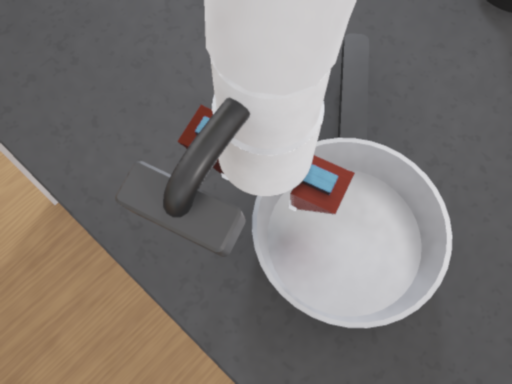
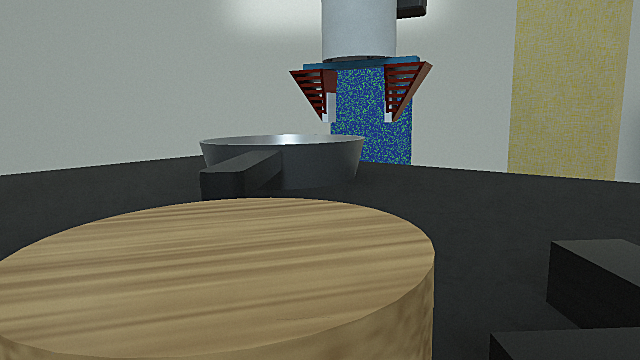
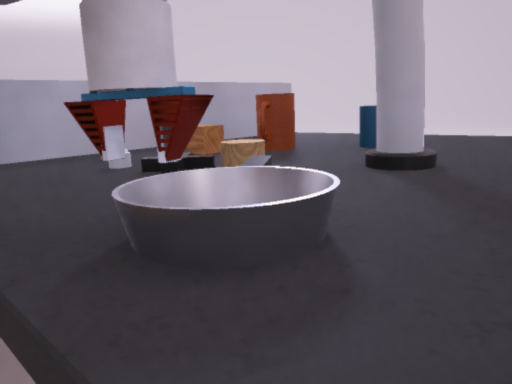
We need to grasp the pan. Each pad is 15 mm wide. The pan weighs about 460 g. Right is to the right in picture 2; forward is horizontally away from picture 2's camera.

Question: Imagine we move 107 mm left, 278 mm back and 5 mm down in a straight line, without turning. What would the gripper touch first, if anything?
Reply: Nothing
